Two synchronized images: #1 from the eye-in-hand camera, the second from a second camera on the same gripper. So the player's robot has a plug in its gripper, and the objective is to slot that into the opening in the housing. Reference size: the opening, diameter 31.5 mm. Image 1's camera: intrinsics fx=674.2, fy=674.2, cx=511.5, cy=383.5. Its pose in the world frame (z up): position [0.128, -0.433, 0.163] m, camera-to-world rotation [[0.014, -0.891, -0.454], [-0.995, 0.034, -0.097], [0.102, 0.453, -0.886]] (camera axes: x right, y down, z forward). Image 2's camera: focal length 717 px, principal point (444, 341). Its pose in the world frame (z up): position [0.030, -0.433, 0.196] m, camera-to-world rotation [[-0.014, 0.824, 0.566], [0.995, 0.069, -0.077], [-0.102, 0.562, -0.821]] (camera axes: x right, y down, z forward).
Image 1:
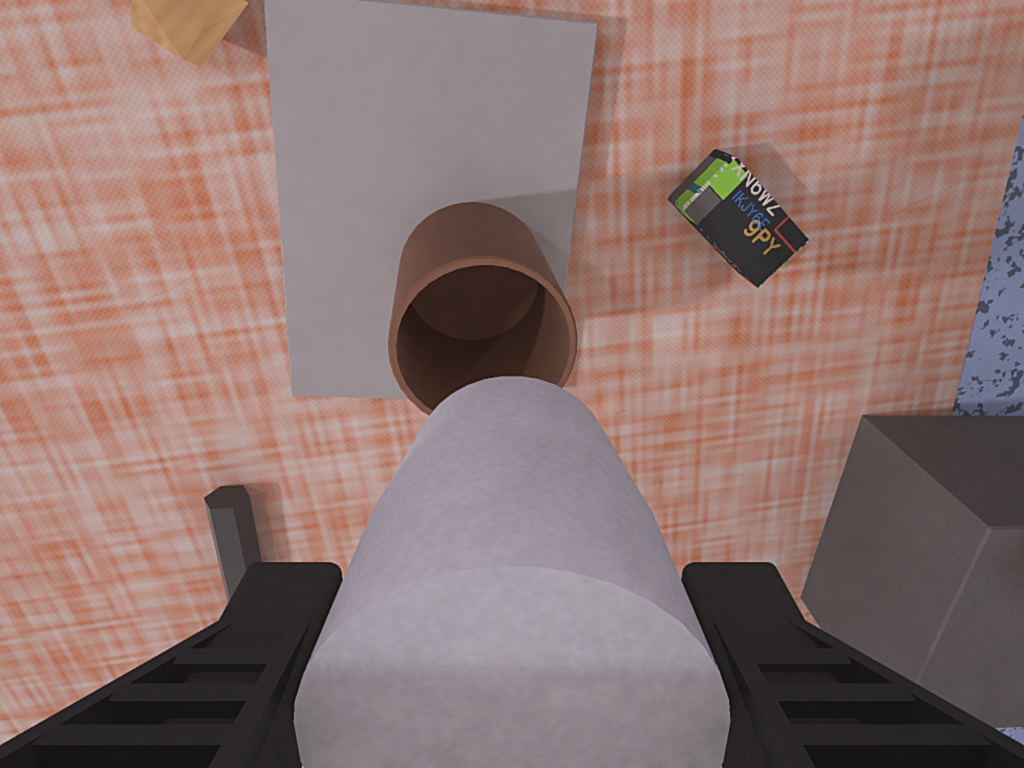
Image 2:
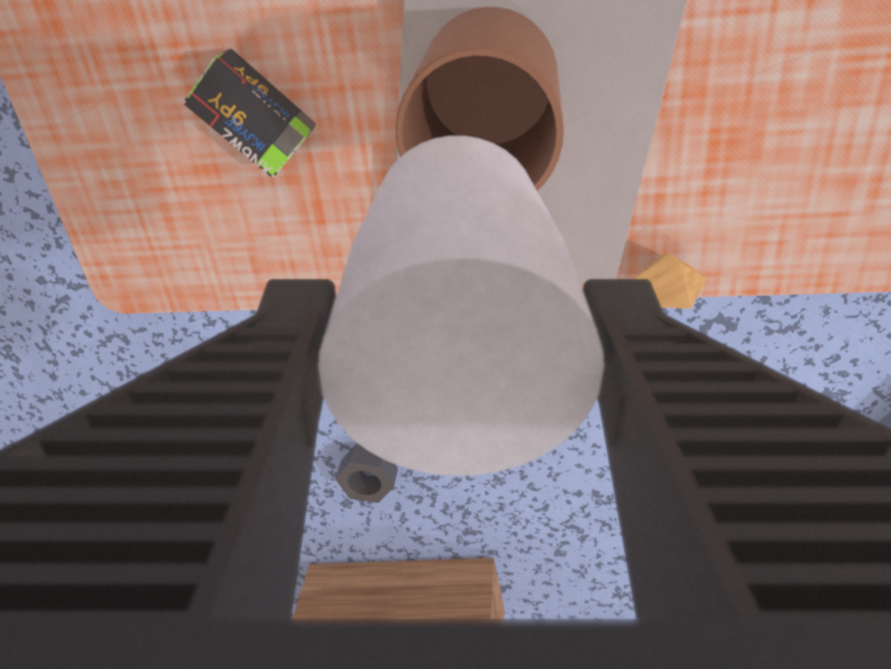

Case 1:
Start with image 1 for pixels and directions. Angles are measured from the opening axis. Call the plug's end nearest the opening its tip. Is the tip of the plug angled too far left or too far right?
Too far right

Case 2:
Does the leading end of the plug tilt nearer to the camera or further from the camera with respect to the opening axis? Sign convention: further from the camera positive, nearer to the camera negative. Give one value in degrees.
4

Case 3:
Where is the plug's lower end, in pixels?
(512, 465)

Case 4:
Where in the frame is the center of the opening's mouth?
(484, 349)

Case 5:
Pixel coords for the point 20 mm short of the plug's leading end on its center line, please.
(512, 563)

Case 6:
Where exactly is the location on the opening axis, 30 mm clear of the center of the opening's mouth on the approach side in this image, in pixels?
(498, 435)

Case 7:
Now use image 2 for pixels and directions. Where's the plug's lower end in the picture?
(456, 212)

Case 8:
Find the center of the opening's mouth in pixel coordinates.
(478, 136)

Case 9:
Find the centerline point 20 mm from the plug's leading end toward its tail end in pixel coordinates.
(458, 280)

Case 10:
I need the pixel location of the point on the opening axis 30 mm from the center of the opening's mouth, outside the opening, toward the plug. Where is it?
(467, 194)

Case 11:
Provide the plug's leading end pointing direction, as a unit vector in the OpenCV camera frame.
[0.00, -0.62, 0.79]

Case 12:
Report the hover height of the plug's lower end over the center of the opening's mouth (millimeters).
38

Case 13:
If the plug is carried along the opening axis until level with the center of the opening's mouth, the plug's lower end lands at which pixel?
(472, 135)

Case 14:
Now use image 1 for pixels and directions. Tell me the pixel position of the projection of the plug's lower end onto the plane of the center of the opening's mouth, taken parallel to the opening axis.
(490, 349)

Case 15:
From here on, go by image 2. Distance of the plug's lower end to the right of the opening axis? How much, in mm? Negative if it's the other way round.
-1

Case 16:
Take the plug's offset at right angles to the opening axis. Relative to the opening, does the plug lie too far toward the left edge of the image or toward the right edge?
It lies too far toward the left edge.
